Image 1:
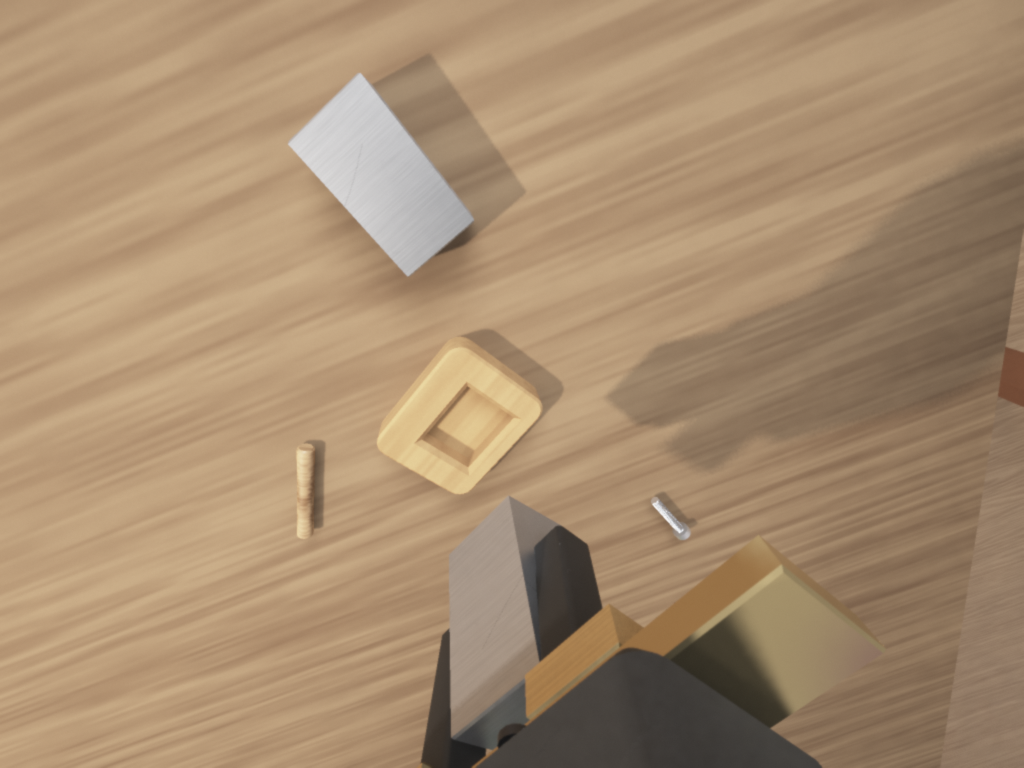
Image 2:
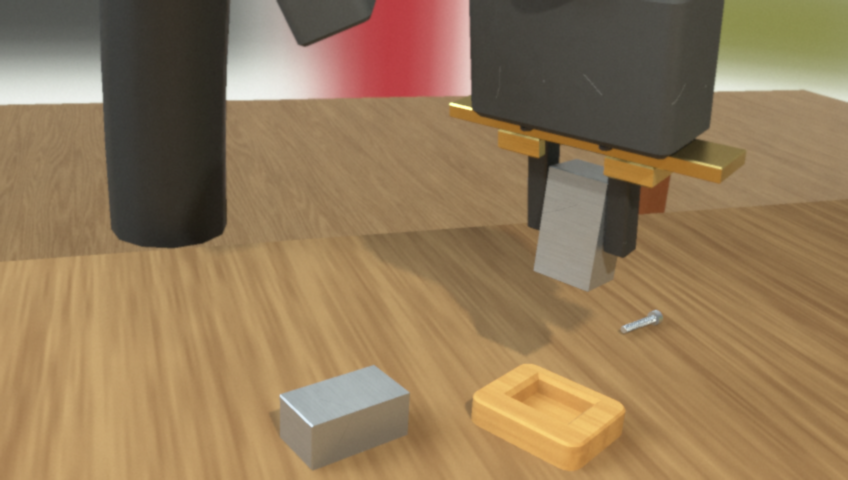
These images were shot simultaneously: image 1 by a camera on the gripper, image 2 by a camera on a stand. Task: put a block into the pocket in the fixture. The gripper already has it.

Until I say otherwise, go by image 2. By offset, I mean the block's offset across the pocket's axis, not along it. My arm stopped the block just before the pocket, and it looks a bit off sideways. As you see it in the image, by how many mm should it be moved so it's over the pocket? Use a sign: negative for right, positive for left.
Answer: +2.1 mm

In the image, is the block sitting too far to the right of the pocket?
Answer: Yes

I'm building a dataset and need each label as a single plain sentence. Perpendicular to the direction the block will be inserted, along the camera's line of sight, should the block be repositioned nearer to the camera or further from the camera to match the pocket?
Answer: It should be repositioned nearer to the camera.

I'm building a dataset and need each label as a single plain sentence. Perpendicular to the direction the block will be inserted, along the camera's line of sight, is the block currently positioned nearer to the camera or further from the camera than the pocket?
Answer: It is positioned further from the camera.

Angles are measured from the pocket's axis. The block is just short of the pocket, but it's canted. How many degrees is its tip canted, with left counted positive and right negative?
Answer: +2°

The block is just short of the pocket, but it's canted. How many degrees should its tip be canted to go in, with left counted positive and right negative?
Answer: -2°
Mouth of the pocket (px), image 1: [468, 431]
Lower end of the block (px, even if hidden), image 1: [505, 539]
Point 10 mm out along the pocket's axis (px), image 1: [469, 445]
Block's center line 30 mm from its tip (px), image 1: [521, 642]
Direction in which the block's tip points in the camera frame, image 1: [-0.13, -0.47, 0.88]
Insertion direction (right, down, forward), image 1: [-0.12, -0.43, 0.89]
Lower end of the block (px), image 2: [573, 276]
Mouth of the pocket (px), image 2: [552, 397]
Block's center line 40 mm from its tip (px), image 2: [589, 183]
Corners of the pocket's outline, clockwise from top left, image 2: [509, 393], [539, 375], [595, 400], [566, 421]
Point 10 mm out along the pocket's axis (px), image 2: [555, 376]
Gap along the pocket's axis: 52.6 mm
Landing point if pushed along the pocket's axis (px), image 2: [558, 387]
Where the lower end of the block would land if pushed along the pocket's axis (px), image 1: [490, 438]
